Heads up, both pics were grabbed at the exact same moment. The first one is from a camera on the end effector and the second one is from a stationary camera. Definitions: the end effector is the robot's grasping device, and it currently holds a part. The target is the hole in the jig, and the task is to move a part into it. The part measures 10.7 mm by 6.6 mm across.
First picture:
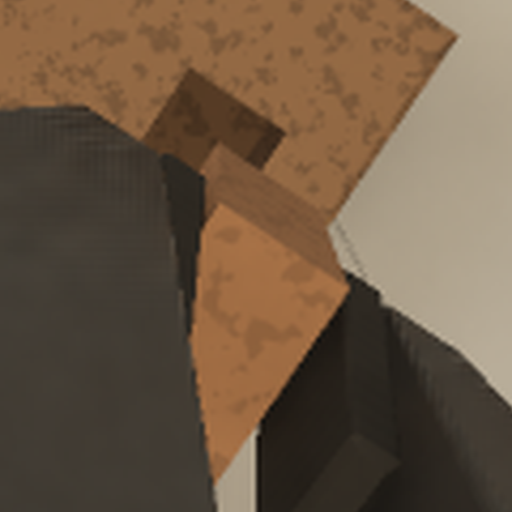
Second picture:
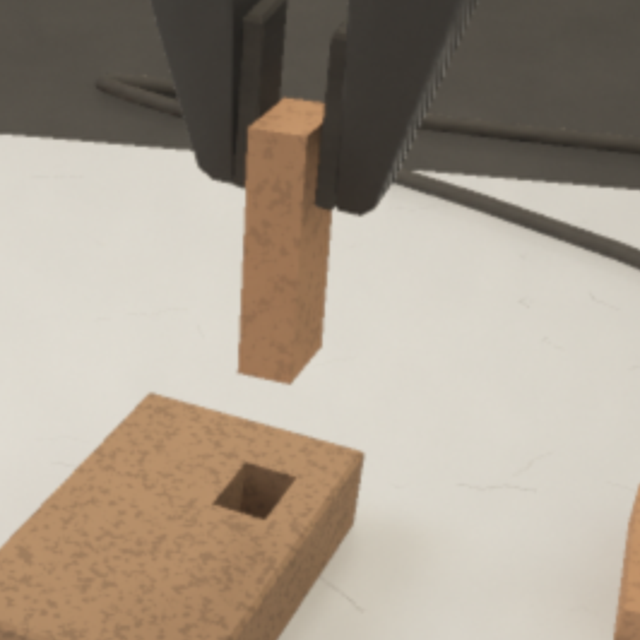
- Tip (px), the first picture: (214, 257)
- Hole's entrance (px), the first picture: (188, 175)
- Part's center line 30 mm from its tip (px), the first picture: (215, 348)
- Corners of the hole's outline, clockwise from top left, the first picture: (190, 67), (287, 132), (186, 282), (88, 218)
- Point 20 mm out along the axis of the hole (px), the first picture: (200, 223)
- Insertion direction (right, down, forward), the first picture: [-0.05, -0.19, 0.98]
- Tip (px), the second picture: (280, 360)
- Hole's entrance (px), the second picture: (255, 490)
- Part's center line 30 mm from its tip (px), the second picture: (295, 117)
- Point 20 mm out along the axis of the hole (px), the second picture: (270, 353)
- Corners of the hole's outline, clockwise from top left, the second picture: (245, 462), (297, 477), (265, 520), (211, 504)
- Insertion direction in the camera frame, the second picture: [0.00, 0.82, 0.57]
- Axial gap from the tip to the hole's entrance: 20 mm
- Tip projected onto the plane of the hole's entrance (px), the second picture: (264, 498)
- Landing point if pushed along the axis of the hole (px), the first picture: (200, 205)
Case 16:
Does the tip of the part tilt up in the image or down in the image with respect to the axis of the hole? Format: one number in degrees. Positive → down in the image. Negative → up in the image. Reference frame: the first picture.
+1.8
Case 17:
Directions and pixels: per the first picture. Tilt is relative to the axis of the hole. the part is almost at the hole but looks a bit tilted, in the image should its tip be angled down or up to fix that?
its tip should be angled up.
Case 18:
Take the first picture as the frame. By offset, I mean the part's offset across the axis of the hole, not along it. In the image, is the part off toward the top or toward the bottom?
Bottom
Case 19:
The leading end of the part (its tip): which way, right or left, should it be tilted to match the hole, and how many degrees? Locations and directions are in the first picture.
Left, 2.3°
